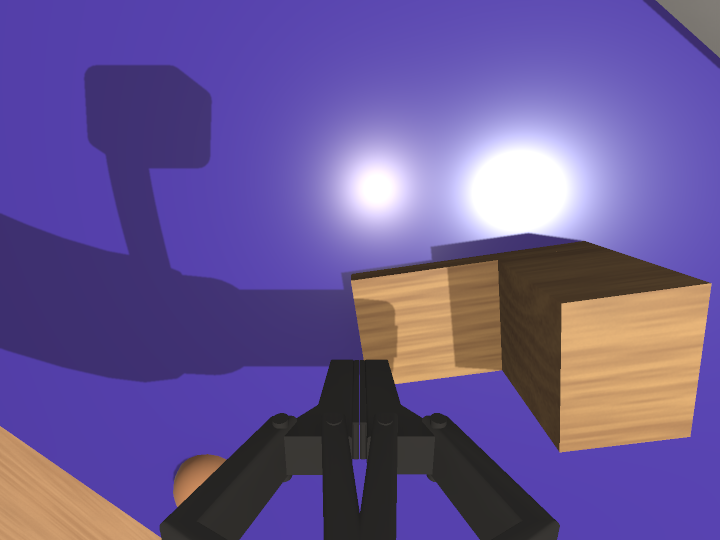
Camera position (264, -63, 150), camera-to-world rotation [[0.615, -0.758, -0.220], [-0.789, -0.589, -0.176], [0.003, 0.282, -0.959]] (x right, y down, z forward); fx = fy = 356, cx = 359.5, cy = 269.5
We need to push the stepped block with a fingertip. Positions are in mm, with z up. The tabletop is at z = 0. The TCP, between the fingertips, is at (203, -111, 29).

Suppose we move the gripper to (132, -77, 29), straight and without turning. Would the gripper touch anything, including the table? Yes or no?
No
